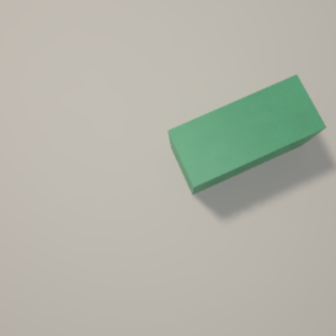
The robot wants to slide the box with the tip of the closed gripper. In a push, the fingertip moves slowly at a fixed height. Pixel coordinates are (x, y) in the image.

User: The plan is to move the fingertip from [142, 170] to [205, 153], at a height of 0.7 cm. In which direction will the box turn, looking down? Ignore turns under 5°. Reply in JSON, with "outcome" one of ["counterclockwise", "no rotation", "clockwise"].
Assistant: {"outcome": "no rotation"}
